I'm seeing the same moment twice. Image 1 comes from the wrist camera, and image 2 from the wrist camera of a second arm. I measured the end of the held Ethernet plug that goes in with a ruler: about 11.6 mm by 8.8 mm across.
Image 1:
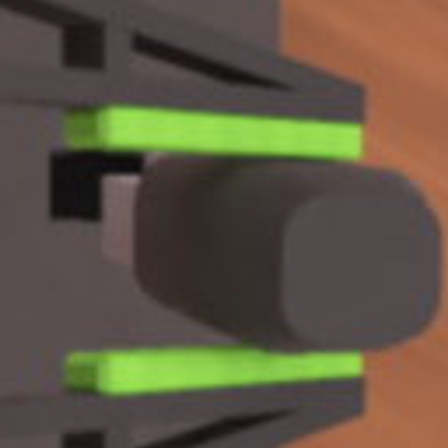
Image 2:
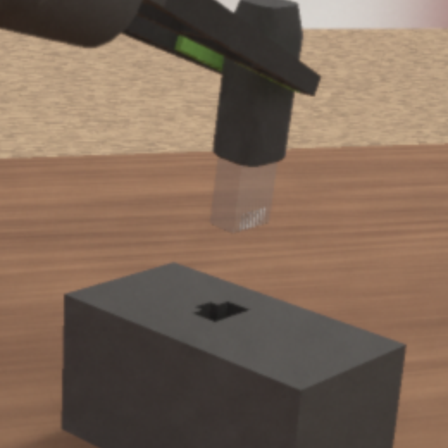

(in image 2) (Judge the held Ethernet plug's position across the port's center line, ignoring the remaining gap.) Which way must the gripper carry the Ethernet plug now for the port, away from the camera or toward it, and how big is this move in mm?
Away from the camera, 2.2 mm.

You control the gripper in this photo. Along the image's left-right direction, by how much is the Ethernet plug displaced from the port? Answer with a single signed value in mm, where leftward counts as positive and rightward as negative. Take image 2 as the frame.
-2.5 mm

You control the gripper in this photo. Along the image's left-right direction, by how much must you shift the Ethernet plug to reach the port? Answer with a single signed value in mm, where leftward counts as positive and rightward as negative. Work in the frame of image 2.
+2.5 mm

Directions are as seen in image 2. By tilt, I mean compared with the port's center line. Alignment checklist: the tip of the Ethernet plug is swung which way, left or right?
left

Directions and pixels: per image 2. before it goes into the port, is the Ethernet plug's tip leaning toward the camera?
no
